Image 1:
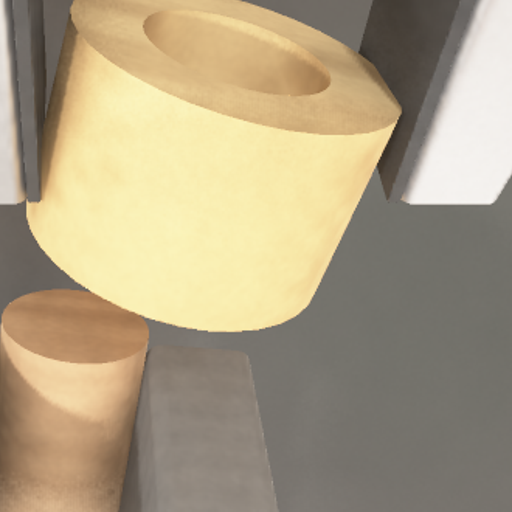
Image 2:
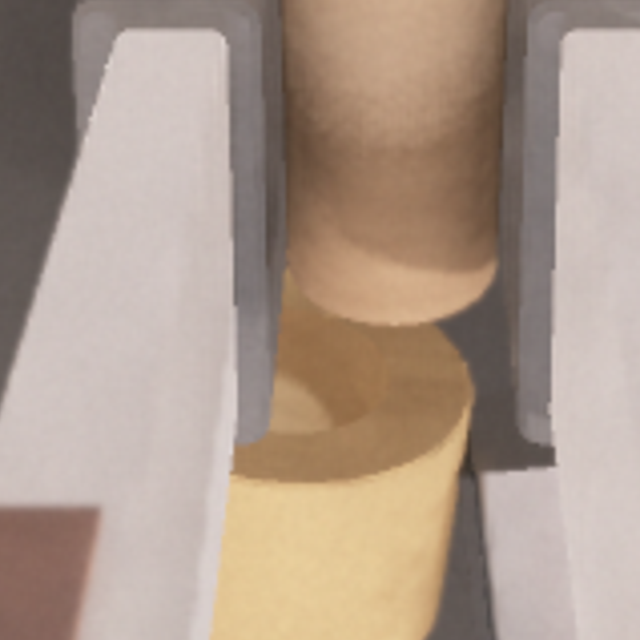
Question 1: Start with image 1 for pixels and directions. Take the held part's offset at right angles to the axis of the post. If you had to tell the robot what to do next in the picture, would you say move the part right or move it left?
I'd say move it left.
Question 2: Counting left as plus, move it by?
7 mm
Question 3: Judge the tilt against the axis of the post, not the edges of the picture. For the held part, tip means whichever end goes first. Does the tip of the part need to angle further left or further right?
Further right
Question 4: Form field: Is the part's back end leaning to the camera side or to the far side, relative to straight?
The back end leans 8° to the camera side.
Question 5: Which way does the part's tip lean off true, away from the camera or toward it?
Away
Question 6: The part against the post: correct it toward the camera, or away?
toward the camera
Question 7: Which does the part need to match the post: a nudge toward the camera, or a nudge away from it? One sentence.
It needs a nudge toward the camera.
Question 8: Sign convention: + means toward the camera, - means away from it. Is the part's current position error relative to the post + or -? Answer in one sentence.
The error is -.
